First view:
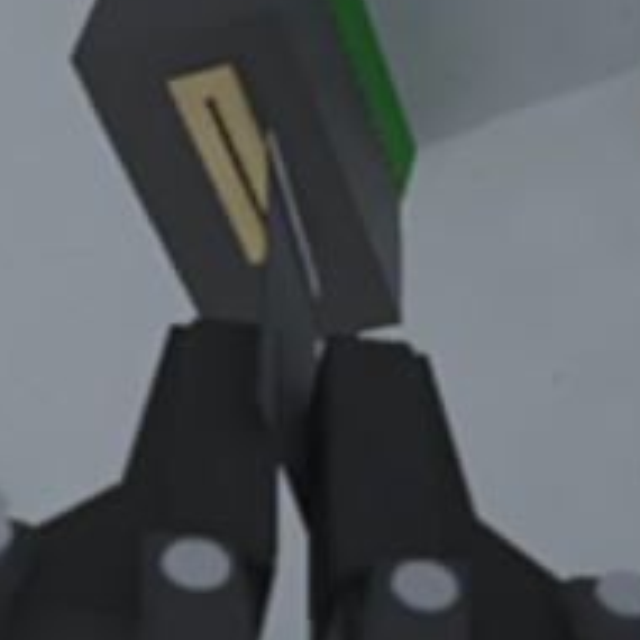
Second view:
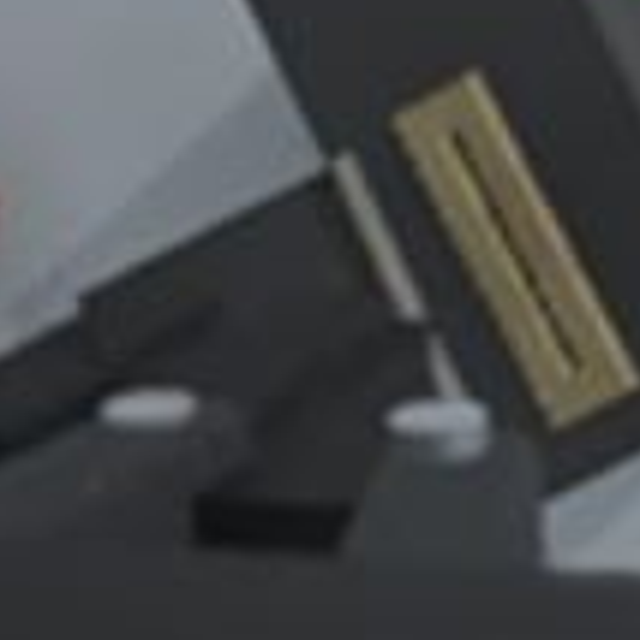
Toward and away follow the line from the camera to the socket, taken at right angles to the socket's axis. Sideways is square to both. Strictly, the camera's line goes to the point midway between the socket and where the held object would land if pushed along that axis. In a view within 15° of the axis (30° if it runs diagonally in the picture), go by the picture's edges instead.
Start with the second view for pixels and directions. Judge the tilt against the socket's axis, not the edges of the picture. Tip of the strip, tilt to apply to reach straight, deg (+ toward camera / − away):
-4.8°
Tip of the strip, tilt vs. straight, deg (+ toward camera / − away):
4.8°
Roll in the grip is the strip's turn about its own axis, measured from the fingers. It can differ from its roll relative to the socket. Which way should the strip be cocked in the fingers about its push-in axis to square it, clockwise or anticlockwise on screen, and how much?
clockwise, 23.2°
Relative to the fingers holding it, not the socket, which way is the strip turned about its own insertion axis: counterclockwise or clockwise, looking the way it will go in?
Counterclockwise
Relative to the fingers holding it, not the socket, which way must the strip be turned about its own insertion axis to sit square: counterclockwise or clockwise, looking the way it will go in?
Clockwise
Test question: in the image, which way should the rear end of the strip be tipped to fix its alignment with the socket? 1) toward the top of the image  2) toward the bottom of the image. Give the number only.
1
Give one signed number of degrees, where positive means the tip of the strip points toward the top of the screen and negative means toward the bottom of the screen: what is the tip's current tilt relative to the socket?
5.4
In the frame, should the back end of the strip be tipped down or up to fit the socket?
up
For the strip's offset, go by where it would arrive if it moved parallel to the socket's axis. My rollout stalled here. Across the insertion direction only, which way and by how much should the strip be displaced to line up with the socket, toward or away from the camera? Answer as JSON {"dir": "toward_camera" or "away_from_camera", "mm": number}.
{"dir": "toward_camera", "mm": 6.8}
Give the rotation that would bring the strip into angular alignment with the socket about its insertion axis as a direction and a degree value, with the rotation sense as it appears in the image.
anticlockwise 4.5 deg
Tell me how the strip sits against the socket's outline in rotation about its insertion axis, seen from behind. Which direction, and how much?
Clockwise, 4.5 degrees
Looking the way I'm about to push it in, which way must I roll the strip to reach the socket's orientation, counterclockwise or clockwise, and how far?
Counterclockwise, 4.5°.
